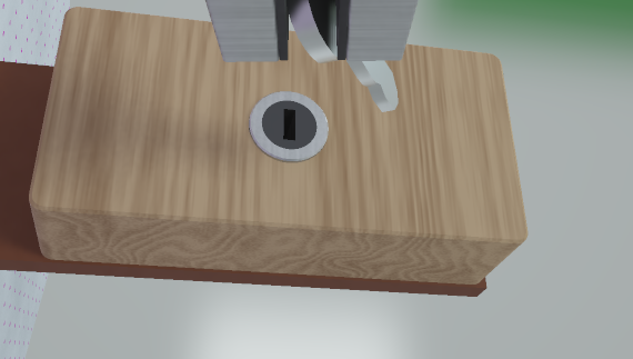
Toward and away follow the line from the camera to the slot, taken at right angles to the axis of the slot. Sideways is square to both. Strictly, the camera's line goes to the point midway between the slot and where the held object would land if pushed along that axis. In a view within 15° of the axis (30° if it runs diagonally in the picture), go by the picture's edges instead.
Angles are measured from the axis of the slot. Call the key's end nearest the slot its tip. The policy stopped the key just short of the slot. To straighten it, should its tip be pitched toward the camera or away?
Its tip should be pitched toward the camera.

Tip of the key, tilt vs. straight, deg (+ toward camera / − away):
-18°

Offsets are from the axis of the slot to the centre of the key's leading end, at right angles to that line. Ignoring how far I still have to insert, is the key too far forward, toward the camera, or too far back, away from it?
It's too far forward.

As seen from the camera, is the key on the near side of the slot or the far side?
near

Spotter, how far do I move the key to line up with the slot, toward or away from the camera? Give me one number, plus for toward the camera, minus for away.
-11 mm

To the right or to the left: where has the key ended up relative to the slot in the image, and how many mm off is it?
To the right, 20 mm

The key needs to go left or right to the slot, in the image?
Left

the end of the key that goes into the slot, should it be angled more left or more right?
left

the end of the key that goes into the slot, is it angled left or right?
right
